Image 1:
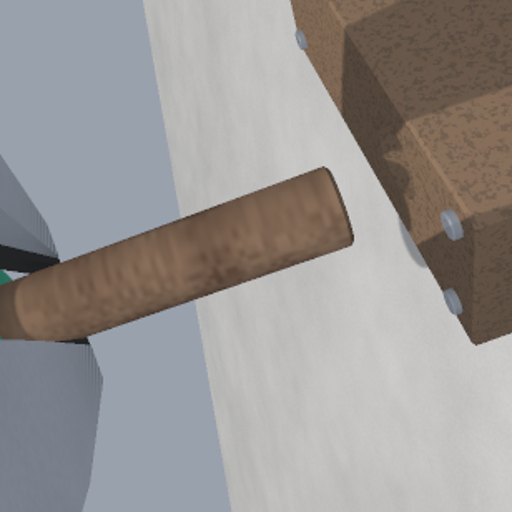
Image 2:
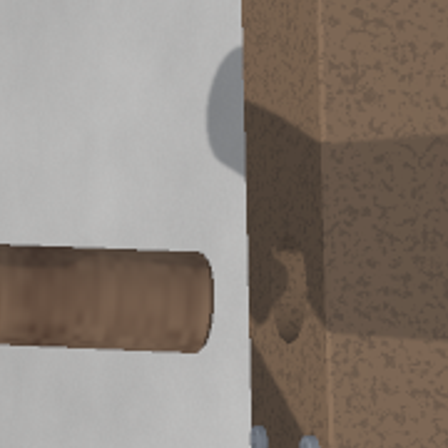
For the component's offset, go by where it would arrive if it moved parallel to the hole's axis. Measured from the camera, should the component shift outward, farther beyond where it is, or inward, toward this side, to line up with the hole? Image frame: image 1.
Inward

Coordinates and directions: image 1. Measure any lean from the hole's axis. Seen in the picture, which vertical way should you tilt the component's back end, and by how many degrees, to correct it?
Down, 2.0°

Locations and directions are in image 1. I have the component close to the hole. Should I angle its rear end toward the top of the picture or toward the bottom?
Bottom

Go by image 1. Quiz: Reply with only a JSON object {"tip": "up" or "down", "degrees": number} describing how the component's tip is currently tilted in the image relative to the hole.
{"tip": "down", "degrees": 2.0}

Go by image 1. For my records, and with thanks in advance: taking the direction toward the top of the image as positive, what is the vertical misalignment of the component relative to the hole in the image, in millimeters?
-3.8 mm

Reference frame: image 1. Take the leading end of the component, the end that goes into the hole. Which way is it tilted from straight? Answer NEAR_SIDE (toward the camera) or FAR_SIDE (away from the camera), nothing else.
NEAR_SIDE

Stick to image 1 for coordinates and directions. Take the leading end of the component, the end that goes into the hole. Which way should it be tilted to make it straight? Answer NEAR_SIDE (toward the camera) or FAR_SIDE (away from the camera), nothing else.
FAR_SIDE
